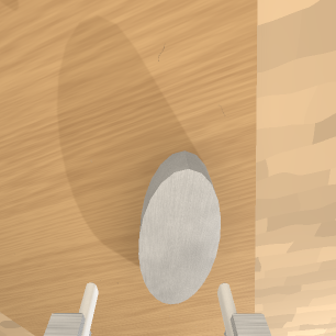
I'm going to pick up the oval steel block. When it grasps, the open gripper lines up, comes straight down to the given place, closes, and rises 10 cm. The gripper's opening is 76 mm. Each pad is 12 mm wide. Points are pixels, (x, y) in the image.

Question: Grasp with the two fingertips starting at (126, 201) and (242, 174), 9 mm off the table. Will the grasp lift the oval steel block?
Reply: No.
